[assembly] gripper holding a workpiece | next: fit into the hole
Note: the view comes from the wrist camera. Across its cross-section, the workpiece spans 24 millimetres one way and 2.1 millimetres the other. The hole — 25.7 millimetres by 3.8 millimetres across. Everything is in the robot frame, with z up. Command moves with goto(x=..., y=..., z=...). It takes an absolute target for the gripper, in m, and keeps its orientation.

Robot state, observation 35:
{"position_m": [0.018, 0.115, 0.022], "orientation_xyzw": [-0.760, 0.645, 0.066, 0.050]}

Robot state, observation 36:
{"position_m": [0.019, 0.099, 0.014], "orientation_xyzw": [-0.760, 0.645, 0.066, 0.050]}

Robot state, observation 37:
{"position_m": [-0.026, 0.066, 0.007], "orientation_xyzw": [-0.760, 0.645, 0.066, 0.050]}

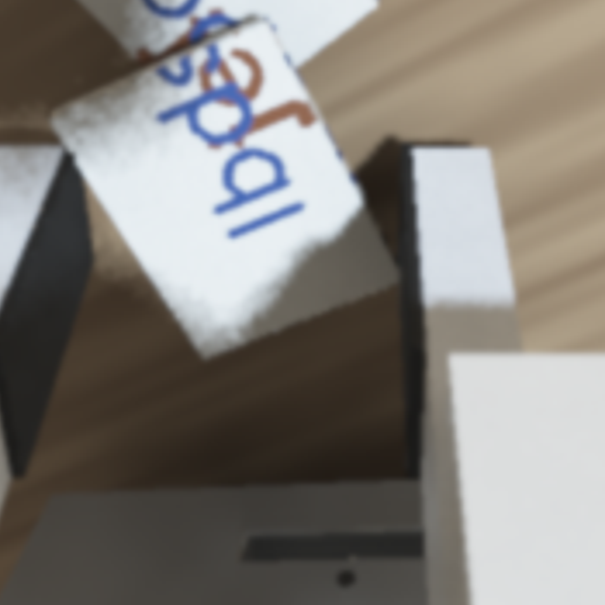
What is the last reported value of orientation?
[-0.760, 0.645, 0.066, 0.050]
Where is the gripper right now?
[-0.026, 0.066, 0.007]
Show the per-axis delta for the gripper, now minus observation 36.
[-0.045, -0.033, -0.007]
